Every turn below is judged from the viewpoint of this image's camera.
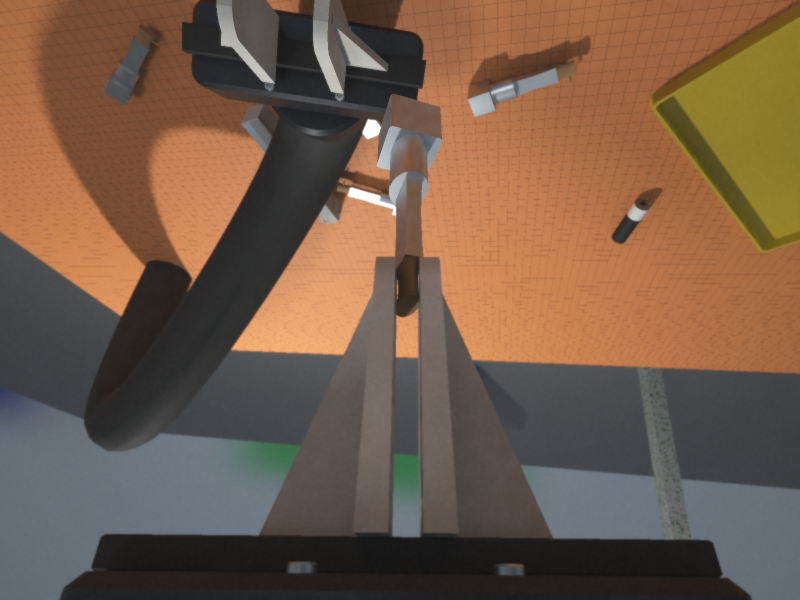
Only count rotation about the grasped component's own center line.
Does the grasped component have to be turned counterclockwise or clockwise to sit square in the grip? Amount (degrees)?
17 deg counterclockwise
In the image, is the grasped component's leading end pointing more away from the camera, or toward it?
Away
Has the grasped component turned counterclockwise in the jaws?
No
